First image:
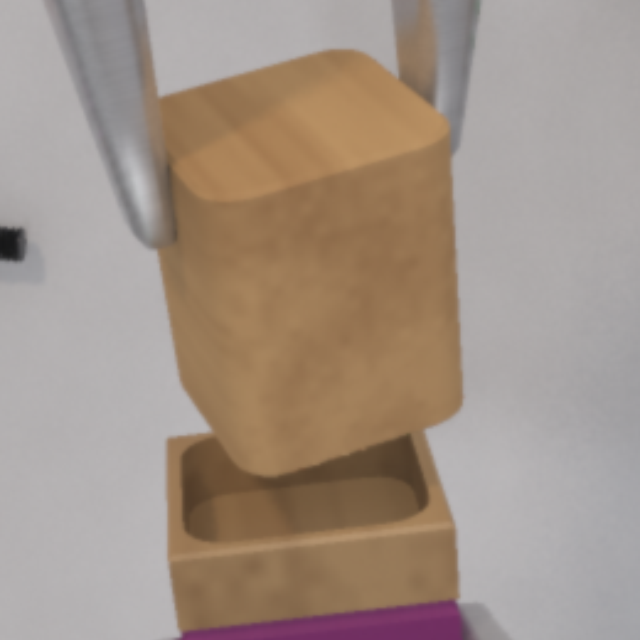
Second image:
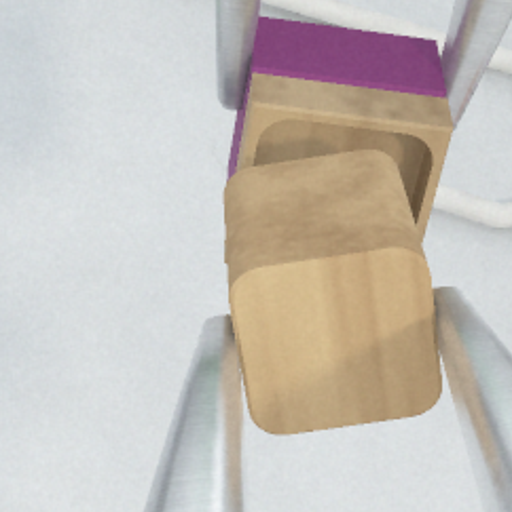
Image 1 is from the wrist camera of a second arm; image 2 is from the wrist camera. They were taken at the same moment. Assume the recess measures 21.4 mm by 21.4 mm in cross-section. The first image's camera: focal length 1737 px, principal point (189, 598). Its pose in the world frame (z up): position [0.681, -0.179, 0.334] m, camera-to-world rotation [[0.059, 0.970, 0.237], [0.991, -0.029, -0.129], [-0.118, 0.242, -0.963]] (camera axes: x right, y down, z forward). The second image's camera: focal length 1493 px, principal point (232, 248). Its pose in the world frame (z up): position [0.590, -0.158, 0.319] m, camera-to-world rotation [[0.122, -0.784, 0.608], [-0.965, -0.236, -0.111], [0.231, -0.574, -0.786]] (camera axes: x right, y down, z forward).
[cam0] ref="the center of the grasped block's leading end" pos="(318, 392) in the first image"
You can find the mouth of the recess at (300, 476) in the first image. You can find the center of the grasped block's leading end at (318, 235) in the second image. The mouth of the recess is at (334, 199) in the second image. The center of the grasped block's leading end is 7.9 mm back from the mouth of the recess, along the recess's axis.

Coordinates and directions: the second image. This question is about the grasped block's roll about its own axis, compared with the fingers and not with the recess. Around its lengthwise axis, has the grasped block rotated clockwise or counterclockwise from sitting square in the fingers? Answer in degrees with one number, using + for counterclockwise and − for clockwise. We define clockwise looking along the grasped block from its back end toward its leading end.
1.3
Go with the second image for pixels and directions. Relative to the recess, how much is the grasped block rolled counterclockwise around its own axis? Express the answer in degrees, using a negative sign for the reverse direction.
16.9
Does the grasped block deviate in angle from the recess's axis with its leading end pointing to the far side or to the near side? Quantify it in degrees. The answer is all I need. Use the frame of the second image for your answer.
far side, 8.7°
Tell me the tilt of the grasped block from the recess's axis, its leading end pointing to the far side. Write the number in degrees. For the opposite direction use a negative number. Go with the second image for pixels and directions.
8.7
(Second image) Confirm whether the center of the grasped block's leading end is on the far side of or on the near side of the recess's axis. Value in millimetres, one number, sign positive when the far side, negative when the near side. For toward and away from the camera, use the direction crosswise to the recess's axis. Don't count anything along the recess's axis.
-0.5
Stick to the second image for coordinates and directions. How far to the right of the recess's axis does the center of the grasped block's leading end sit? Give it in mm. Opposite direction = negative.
-2.3
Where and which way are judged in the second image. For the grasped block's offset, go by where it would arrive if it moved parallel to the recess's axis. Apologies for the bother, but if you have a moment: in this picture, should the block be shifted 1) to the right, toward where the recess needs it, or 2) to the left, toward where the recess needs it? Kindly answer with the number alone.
1
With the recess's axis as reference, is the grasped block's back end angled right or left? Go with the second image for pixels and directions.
right
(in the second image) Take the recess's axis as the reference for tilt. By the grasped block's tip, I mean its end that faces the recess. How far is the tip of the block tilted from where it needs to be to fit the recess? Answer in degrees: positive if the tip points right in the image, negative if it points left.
-3.3°
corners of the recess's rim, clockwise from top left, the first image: (179, 440), (404, 412), (436, 517), (183, 548)
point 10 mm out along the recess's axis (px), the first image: (289, 373)
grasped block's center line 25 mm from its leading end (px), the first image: (287, 124)
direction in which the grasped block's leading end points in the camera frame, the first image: [0.14, 0.76, 0.63]
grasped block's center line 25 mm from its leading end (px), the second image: (337, 343)
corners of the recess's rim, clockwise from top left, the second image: (262, 115), (439, 138), (402, 278), (236, 258)
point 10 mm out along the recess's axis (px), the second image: (338, 247)
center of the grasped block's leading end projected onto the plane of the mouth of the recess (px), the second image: (316, 197)
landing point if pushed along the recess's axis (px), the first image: (325, 473)
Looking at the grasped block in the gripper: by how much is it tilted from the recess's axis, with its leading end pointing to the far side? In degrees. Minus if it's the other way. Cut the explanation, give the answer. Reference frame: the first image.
9.3
